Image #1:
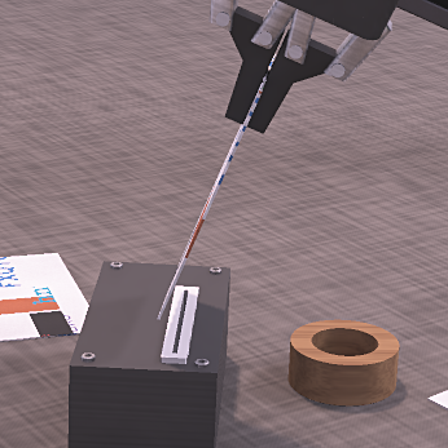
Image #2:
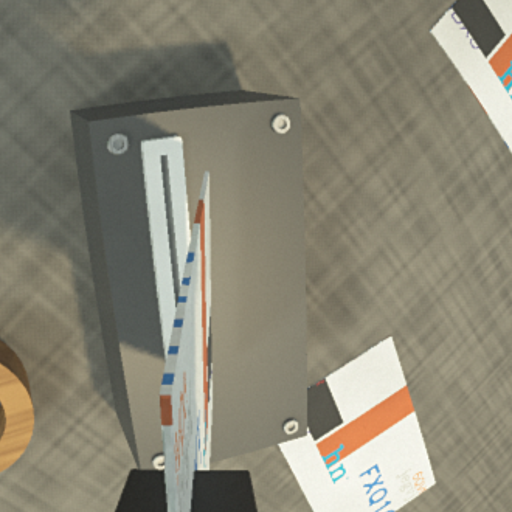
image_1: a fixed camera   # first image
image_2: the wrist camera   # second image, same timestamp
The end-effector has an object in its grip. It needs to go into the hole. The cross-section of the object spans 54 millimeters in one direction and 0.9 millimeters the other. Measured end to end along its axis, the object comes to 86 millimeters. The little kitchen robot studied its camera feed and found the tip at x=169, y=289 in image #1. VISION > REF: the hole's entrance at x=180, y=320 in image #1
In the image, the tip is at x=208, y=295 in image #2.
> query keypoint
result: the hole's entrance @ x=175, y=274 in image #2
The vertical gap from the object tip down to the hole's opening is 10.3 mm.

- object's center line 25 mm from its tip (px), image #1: x=197, y=228
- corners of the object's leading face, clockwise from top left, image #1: x=178, y=263, x=181, y=264, x=159, y=318, x=157, y=317
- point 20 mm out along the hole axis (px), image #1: x=182, y=267
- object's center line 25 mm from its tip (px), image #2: x=204, y=347
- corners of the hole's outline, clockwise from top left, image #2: x=160, y=158, x=167, y=157, x=189, y=375, x=183, y=376
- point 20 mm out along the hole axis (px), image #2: x=202, y=305
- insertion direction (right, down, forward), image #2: [-0.35, -0.39, 0.85]
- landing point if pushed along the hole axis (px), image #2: x=194, y=279
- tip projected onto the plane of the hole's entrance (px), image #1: x=168, y=317
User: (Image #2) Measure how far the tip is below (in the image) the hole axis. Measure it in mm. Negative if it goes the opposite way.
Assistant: 1.9
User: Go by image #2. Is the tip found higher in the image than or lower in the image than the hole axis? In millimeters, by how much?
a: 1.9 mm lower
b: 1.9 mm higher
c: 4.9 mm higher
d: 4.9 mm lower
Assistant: a
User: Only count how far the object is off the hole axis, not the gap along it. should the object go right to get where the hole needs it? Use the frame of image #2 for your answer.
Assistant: no
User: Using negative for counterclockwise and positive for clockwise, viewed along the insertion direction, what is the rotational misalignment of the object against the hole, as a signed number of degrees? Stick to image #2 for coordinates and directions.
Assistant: +3.7°
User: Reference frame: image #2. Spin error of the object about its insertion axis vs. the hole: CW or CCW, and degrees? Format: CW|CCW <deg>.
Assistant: CW 3.7
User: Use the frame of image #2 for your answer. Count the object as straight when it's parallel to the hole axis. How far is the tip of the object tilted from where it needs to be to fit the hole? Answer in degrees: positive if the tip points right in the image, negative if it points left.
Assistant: +20.4°
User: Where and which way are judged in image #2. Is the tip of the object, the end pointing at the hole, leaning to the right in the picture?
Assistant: Yes
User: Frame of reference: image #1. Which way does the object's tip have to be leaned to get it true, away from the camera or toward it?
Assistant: Toward
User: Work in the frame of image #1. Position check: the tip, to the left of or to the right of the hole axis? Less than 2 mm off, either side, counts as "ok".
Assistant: left
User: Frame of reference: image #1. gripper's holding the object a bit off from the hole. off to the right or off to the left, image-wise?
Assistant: to the left
